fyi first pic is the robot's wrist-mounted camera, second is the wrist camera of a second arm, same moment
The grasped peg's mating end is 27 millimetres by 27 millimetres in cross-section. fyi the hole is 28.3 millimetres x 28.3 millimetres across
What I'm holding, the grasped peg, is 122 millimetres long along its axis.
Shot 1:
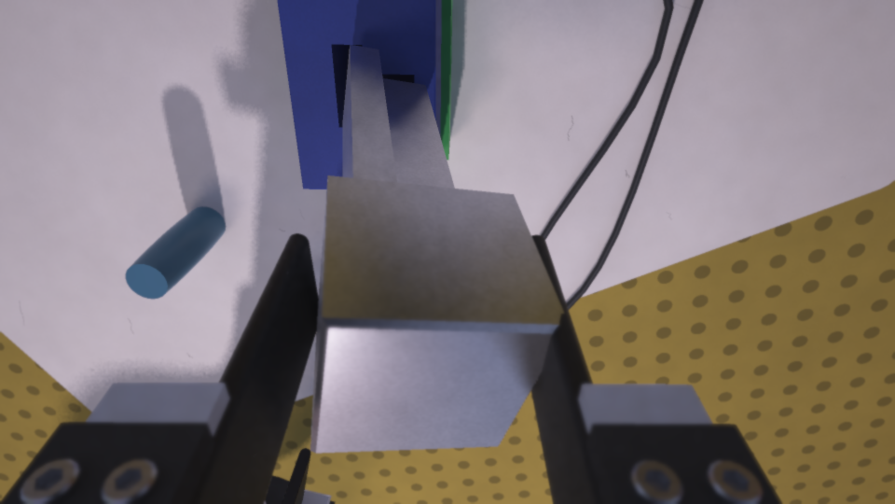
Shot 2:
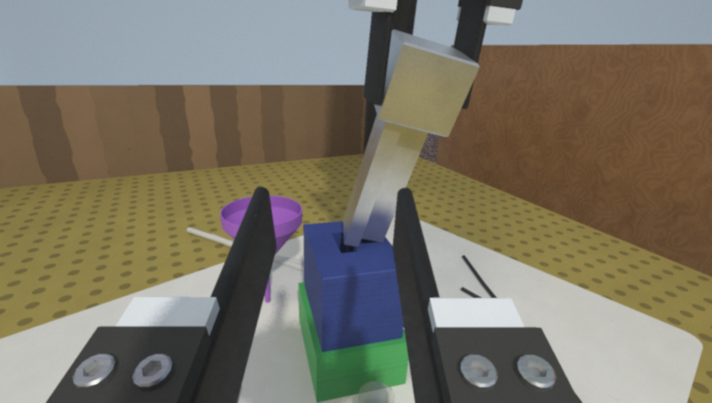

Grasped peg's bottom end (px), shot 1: (385,90)
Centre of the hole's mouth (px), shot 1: (374,88)
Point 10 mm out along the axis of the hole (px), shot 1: (370,93)
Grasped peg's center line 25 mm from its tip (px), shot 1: (390,125)
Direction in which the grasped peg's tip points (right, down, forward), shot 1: [-0.15, -0.68, 0.72]
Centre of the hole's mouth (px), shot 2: (356,240)
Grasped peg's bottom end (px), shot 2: (363,234)
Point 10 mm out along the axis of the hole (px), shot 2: (357,227)
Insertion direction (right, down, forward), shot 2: [-0.04, 0.92, 0.38]
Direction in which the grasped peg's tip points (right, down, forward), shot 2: [-0.27, 0.81, 0.52]
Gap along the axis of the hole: 4 mm
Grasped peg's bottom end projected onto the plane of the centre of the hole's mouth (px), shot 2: (362,240)
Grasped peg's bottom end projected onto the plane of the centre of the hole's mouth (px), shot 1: (386,88)

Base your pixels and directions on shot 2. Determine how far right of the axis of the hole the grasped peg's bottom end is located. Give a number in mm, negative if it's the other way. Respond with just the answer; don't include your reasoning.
4

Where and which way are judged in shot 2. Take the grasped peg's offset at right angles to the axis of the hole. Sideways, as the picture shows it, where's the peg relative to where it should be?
Too far right

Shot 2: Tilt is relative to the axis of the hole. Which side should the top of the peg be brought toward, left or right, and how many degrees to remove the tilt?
Left, 14°

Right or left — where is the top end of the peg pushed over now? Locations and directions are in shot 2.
It is pushed over to the right.

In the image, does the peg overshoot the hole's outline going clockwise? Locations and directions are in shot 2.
Yes.

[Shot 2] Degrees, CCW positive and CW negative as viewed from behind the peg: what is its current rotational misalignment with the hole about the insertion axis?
-11°

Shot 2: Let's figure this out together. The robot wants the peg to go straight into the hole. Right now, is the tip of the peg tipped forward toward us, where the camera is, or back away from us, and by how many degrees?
Back away from us, 10 degrees.

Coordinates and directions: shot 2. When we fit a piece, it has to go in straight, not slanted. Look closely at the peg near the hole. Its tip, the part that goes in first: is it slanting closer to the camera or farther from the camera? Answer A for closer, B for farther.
B

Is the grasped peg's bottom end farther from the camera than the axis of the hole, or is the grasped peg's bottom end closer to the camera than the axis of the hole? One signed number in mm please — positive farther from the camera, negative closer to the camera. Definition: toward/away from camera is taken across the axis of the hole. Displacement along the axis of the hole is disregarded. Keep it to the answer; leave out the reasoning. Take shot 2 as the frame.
1

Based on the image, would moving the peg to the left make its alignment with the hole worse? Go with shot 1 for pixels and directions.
No

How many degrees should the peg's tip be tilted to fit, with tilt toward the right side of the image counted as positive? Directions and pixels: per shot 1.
10°

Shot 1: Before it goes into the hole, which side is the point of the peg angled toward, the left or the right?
It's angled toward the left.
